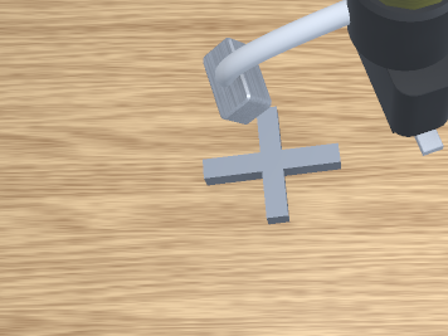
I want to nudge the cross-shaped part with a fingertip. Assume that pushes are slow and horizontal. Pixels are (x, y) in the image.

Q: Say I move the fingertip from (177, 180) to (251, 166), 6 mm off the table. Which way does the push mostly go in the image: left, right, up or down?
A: right

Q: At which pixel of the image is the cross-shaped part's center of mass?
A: (272, 164)

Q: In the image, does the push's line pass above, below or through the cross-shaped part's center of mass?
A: Through it

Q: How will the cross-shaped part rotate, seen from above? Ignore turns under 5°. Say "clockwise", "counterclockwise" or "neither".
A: neither
